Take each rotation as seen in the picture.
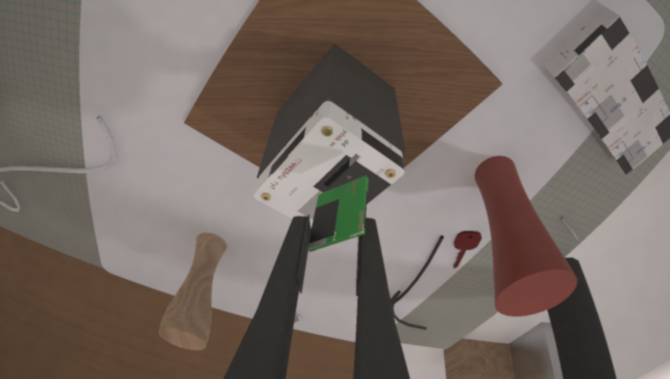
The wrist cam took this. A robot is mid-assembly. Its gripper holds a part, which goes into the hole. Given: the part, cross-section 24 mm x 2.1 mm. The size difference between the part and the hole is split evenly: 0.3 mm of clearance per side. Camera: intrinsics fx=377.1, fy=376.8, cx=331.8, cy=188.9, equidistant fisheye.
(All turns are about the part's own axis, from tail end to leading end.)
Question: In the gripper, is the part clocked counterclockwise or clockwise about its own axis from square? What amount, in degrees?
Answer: 30 degrees counterclockwise
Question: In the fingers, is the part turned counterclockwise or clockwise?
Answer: Counterclockwise
